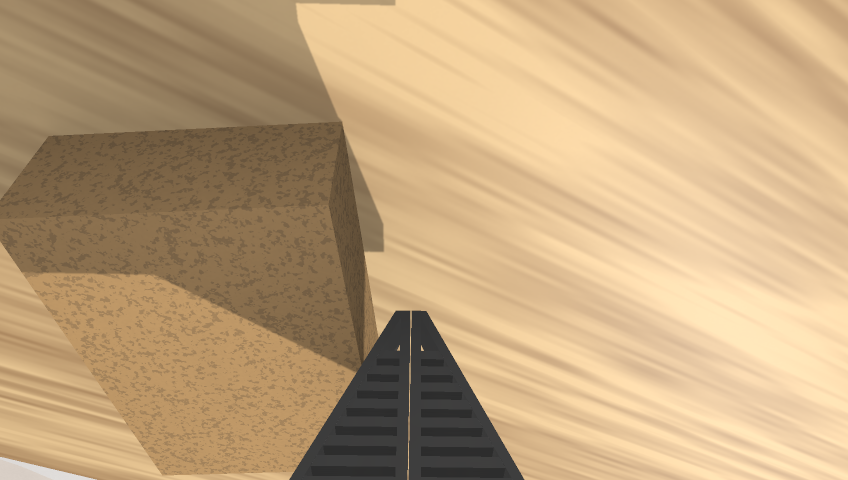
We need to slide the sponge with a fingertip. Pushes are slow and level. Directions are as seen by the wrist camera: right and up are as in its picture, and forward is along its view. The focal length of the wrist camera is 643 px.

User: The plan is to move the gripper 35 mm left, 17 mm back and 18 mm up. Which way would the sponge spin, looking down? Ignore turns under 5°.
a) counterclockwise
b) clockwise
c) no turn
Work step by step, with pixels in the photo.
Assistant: The push goes from [410, 323] to [242, 246].
In the photo, it goes mostly left.
The center of mass is at [238, 325].
The push's line passes above the center of mass.
Pushing left, above the center of mass, turns it counterclockwise.
Answer: a

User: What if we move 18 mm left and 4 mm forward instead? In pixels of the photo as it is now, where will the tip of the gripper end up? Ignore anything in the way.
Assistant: [338, 320]

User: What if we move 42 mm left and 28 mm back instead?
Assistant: [188, 342]

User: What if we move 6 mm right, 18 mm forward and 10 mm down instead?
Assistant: [435, 353]

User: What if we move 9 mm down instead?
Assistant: [410, 362]

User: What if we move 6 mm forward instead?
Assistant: [411, 319]
